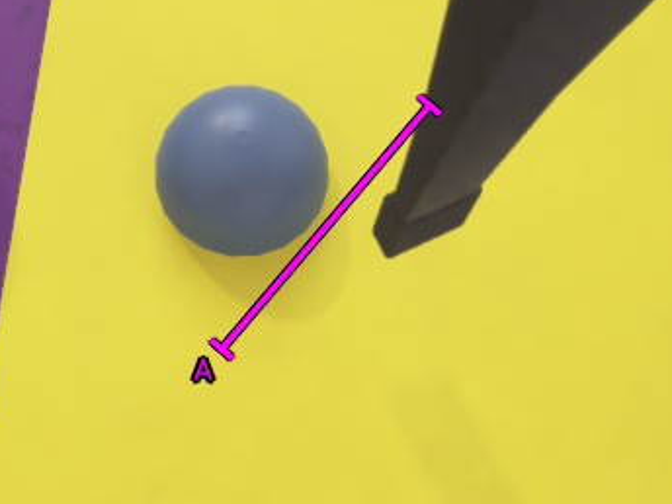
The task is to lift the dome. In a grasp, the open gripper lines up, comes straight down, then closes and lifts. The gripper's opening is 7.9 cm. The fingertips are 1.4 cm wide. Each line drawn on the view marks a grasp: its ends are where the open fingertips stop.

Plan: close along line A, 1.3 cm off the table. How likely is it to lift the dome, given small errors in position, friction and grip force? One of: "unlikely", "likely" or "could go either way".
unlikely
